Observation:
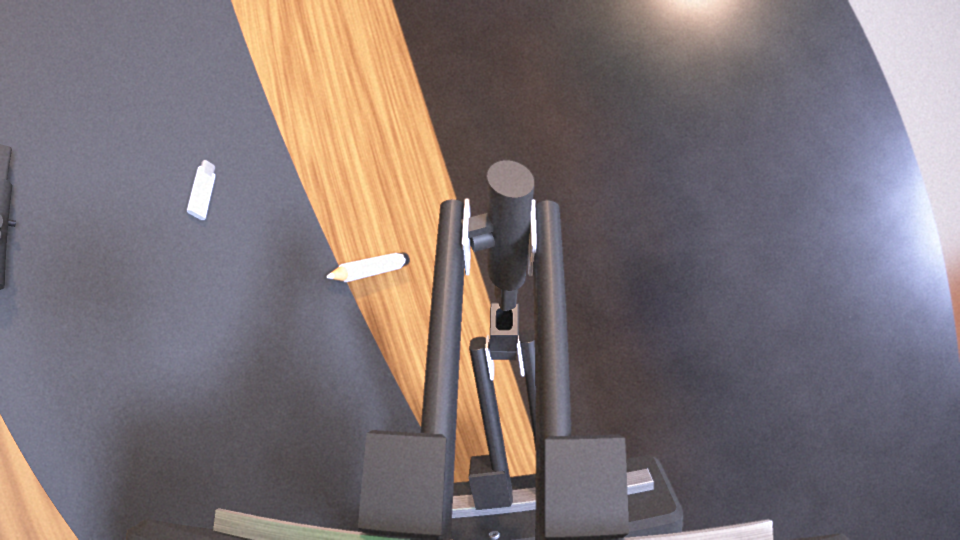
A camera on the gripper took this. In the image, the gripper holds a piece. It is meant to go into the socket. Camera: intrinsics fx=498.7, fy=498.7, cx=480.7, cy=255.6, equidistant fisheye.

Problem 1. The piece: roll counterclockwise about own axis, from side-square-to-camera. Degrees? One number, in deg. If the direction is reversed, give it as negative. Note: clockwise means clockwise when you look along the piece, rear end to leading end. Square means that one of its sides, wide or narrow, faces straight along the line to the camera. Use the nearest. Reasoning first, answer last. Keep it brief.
Across its leading end, its midline runs from [497, 302] to [512, 298]
Square to the camera, that would run from [497, 299] to [513, 300]
So it's rolled about 23° counterclockwise
Final answer: 23
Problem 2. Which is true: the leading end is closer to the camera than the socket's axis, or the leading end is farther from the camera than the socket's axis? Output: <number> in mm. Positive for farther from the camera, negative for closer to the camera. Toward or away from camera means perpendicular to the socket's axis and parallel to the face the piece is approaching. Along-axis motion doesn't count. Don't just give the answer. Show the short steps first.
Leading end at [505, 300], socket at [504, 319]
Gap along the axis ≈ 29.7 mm
Pushed straight in, it lands at [503, 335]
Its miss has a component of 16.1 px closer to the camera
Scale that way ≈ 2.34 px/mm
Offset = 16.1 / 2.34 = 6.9 mm
Final answer: -6.9
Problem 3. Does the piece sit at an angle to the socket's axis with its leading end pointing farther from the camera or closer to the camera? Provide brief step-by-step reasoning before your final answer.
Leading end at [505, 300]
50 mm back along its center line: [510, 190]
If it were straight, that would be at [508, 208]
The difference has a component of 19.2 px farther from the camera
At about 3.08 px/mm, that's 19.2 / 3.08 = 6.2 mm
Its rear end leans asin(6.2 / 50) = 7° that way, so its leading end points closer to the camera
Final answer: closer
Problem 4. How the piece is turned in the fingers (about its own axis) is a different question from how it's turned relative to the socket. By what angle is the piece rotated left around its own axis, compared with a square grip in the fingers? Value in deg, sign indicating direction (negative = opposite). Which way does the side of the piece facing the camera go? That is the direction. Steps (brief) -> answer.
Across its leading end, its midline runs from [497, 302] to [512, 298]
Square in the fingers, that would run from [497, 300] to [513, 300]
So it's rolled about 21° right
Final answer: -21
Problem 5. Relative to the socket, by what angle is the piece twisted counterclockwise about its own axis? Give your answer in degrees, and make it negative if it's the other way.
21
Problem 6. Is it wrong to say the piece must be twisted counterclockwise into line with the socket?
Yes
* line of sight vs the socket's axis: 25°
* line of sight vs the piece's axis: 34°
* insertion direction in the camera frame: [0.02, 0.53, 0.85]
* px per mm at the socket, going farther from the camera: 2.3
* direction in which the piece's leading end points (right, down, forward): [0.01, 0.63, 0.77]
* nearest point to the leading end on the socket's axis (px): [505, 282]
